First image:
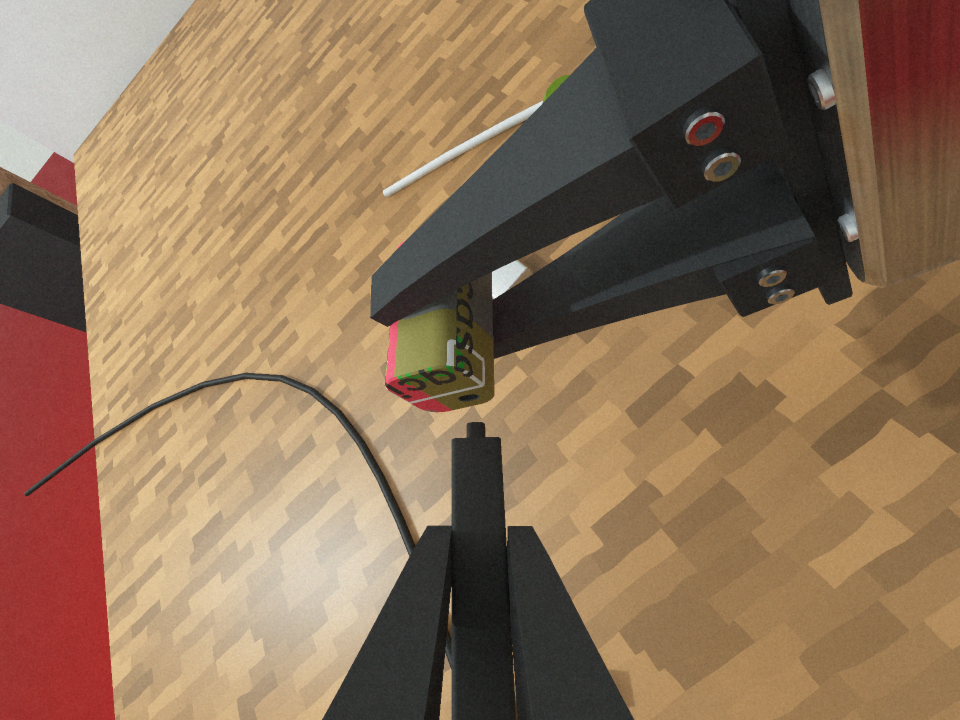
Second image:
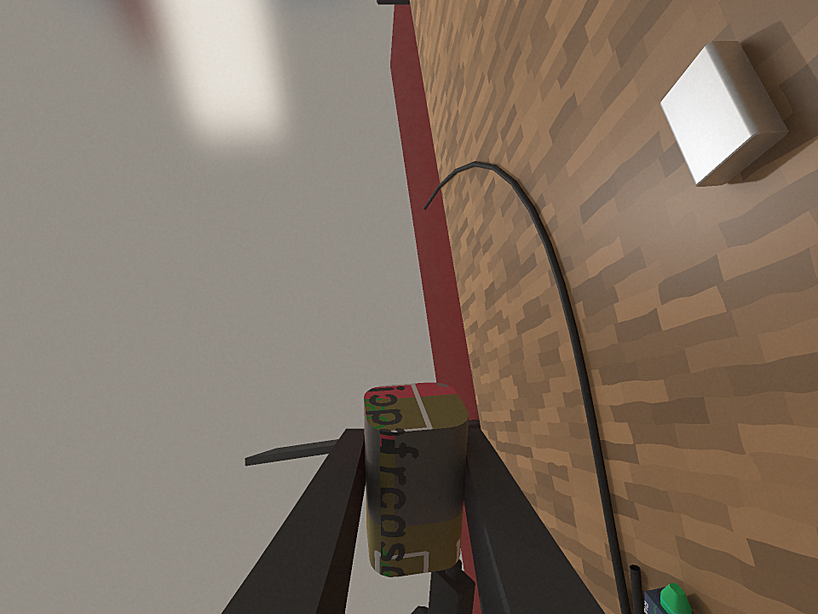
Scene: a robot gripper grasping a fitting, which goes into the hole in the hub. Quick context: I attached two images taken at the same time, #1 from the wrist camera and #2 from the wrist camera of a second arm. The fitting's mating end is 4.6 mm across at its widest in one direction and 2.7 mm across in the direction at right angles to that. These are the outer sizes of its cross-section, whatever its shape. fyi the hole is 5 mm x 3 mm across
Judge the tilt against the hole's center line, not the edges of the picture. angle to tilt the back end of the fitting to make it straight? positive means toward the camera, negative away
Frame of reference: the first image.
-4°
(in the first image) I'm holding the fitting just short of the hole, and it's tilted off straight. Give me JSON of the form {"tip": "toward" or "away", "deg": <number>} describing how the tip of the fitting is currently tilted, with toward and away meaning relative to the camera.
{"tip": "away", "deg": 4}
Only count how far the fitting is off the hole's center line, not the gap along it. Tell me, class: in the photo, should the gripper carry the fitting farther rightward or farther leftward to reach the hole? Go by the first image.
It should carry it farther leftward.
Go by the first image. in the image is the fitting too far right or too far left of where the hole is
too far right
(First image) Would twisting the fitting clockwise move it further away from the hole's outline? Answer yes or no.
Yes
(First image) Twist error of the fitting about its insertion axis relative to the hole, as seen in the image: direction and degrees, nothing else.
clockwise 29°
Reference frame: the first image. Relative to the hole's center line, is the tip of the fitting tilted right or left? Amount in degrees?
left, 1°
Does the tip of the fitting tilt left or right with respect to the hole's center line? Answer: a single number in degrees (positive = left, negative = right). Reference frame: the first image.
1
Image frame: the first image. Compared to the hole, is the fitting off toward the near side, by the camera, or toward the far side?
Toward the far side, 4.4 mm.
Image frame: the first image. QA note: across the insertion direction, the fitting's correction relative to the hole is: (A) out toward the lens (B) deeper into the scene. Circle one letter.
A
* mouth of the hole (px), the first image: [468, 398]
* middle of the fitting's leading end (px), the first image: [475, 424]
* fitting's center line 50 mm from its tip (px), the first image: [482, 661]
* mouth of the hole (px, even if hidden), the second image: [438, 548]
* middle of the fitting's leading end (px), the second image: [454, 559]
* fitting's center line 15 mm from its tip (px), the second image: [450, 605]
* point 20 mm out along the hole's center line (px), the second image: [436, 607]
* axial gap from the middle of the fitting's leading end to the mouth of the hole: 5.1 mm
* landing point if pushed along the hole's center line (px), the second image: [455, 544]
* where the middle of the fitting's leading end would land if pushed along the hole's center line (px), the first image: [475, 404]
